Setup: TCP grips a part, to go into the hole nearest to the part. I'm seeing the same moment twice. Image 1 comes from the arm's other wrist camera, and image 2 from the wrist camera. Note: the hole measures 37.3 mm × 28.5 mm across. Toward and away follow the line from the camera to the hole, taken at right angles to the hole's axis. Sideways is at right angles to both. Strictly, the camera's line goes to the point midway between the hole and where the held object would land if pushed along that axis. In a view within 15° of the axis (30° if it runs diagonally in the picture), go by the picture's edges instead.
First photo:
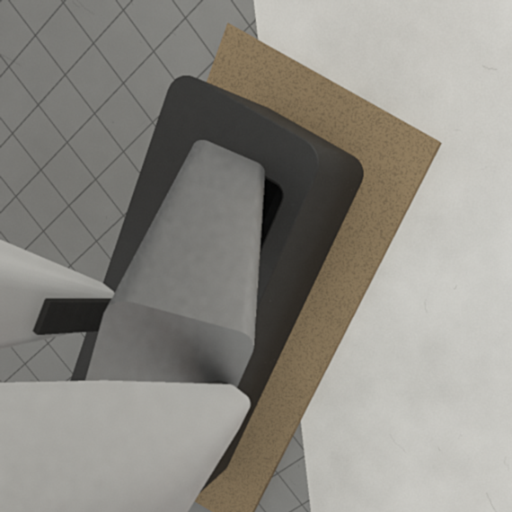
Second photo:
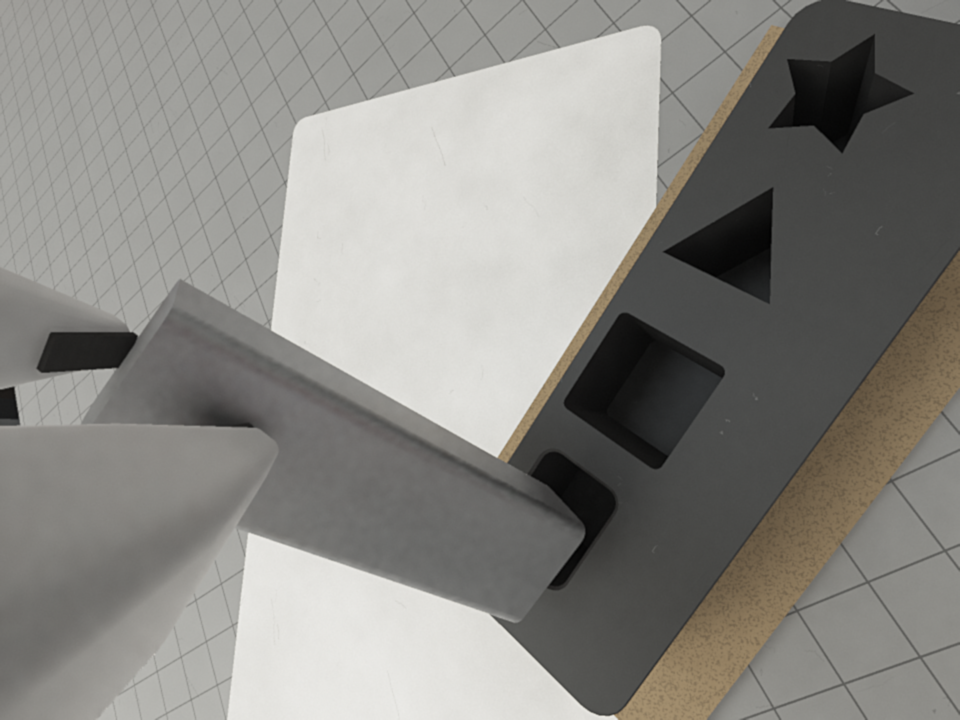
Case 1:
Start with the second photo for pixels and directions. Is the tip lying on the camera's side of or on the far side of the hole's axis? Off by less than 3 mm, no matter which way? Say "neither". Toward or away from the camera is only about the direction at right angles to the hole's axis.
far side
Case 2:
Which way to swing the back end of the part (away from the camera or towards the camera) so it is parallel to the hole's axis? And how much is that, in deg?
11° towards
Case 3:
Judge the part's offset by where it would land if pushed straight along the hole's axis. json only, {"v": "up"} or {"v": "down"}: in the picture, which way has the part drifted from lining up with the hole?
{"v": "down"}
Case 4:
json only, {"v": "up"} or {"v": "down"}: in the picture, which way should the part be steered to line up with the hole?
{"v": "up"}
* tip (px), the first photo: (218, 193)
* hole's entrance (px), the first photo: (239, 213)
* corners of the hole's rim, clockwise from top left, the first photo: (226, 156), (285, 189), (251, 268), (195, 235)
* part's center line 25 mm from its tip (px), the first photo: (211, 217)
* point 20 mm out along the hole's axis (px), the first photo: (211, 213)
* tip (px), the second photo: (529, 549)
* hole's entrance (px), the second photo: (553, 518)
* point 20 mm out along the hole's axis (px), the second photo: (529, 526)
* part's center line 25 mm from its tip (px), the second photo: (470, 523)
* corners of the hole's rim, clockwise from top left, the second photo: (549, 445), (621, 499), (557, 594), (491, 534)
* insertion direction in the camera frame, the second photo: [0.46, 0.13, 0.88]
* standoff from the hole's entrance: 15.7 mm
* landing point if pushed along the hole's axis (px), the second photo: (547, 541)
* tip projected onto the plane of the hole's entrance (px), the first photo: (239, 194)
